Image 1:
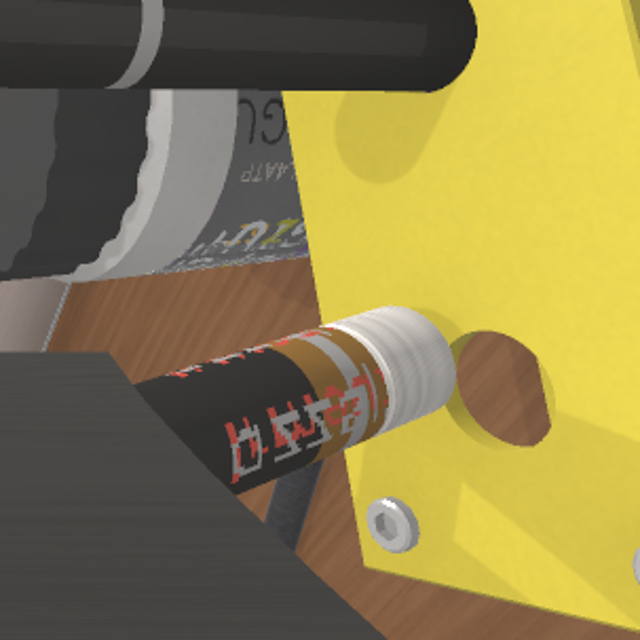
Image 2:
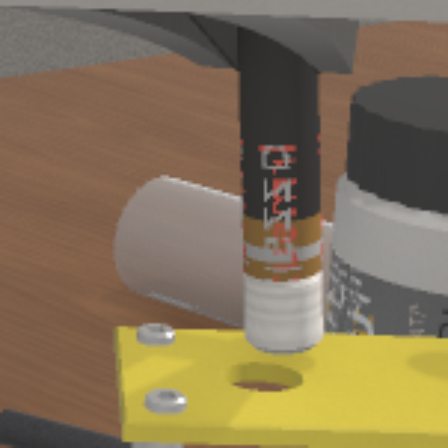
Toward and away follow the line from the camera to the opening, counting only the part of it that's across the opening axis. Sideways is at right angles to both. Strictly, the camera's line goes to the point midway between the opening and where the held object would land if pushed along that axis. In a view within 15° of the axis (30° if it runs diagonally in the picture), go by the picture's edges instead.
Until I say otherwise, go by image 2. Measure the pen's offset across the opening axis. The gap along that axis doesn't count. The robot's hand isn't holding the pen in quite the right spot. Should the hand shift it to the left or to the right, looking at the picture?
It should shift it to the left.
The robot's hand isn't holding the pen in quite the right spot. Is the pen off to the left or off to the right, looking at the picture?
It's off to the right.
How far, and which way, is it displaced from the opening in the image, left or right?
3 mm right
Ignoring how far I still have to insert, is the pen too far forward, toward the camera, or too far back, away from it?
It's too far back.
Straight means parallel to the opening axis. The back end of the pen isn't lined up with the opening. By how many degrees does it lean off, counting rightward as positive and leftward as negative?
-5°
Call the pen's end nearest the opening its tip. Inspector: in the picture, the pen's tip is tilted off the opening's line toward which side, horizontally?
Right
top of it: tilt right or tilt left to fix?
right
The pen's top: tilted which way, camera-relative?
Toward the camera.
